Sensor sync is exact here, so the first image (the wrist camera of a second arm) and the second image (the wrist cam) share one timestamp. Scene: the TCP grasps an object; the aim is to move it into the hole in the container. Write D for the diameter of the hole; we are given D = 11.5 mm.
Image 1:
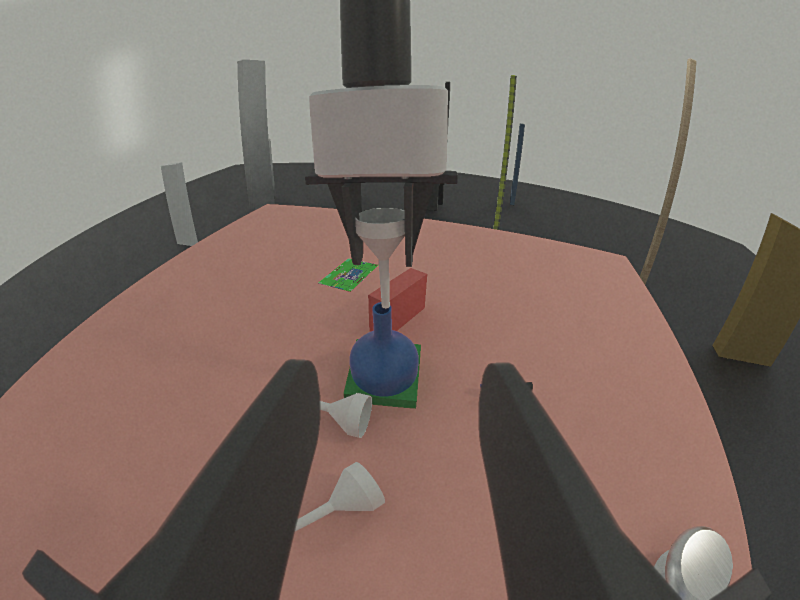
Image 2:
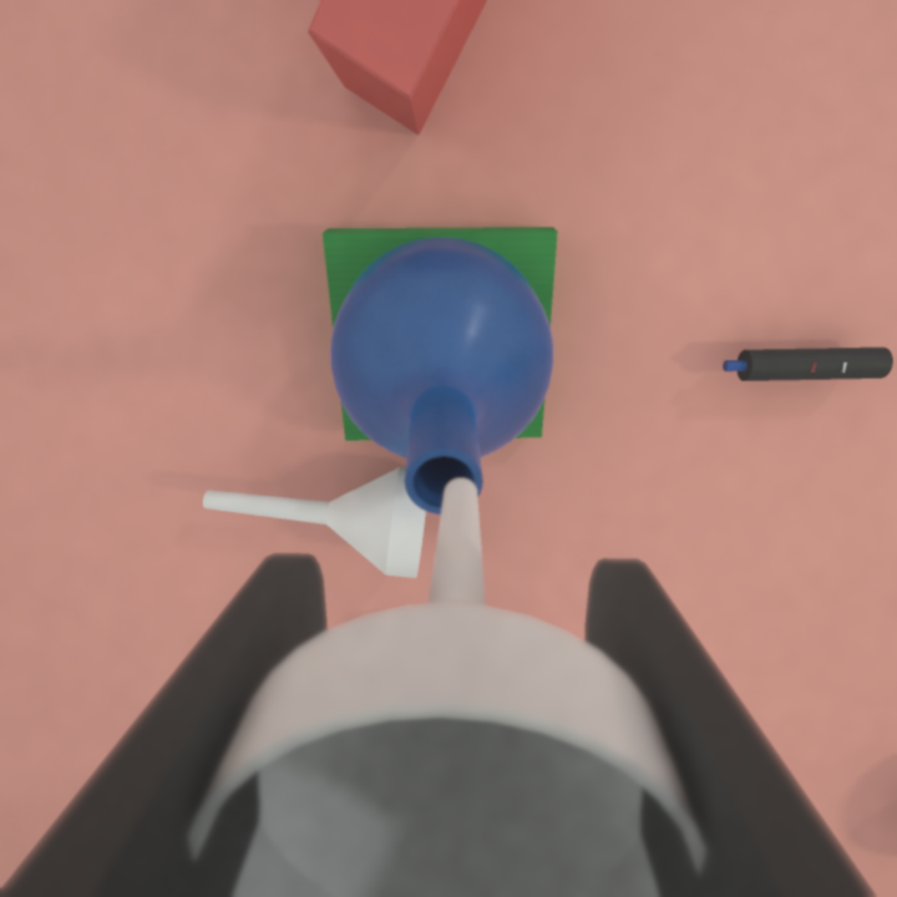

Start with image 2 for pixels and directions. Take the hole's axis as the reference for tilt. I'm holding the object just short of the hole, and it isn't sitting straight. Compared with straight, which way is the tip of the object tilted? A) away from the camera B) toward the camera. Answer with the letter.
A

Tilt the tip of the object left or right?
Left

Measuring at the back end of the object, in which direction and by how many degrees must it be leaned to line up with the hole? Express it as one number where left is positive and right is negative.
-2°

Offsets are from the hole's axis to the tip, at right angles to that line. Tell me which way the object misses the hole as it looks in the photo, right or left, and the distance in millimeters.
Right, 3.1 millimeters

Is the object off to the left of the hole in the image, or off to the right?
It's off to the right.
